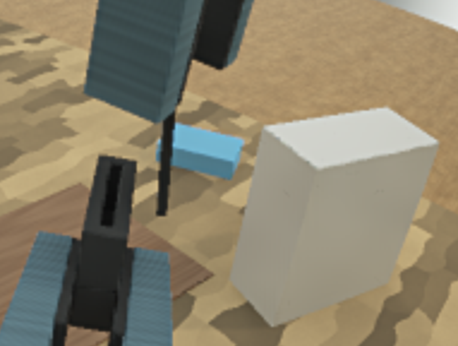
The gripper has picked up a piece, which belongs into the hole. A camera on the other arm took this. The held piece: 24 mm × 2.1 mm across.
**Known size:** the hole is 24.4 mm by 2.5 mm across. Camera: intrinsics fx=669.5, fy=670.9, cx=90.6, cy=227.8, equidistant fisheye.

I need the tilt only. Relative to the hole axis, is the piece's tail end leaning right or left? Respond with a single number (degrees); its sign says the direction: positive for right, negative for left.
-6.3
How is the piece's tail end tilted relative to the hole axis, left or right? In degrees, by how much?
6.3 degrees left
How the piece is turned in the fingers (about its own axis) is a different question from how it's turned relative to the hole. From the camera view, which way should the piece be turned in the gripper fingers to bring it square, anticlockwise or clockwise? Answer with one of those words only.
clockwise
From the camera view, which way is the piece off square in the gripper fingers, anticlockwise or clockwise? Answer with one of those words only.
anticlockwise
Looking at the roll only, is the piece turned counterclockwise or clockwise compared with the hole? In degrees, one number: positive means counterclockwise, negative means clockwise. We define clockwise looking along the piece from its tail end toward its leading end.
-0.1
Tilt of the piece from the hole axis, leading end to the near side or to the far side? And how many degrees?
2.0 degrees to the near side
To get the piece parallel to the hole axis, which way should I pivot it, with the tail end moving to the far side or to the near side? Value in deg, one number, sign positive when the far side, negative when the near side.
-2.0
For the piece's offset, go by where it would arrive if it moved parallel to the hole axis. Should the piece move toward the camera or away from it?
toward
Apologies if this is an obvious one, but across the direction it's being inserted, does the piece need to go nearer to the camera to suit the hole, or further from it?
nearer
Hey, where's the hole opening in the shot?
(112, 192)
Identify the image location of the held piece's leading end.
(162, 186)
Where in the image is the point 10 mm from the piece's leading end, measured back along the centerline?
(166, 144)
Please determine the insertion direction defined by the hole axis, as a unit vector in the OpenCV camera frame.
[-0.12, 0.80, 0.59]
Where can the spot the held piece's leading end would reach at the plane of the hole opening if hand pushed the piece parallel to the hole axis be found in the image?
(160, 197)
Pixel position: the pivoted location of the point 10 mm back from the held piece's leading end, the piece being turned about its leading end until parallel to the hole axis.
(171, 145)
